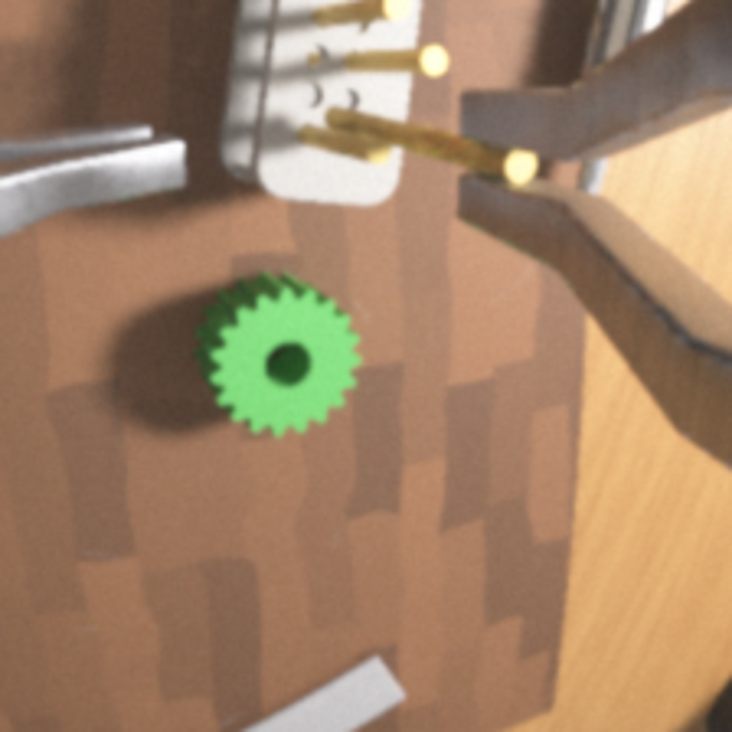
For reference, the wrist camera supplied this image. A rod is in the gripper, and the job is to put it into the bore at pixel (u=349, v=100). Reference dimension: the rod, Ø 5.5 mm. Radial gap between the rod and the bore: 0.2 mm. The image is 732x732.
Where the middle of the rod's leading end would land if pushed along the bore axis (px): (322, 115)
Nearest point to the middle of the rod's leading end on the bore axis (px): (362, 101)
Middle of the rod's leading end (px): (334, 117)
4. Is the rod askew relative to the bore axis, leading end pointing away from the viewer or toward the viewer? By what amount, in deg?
Toward, 2°
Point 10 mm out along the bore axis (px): (366, 102)
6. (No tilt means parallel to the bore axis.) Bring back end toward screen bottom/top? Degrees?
Toward screen top, 3°
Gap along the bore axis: 7.8 mm
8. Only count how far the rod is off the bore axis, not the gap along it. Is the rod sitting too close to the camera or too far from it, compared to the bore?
Too close
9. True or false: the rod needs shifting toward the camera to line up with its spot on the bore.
False
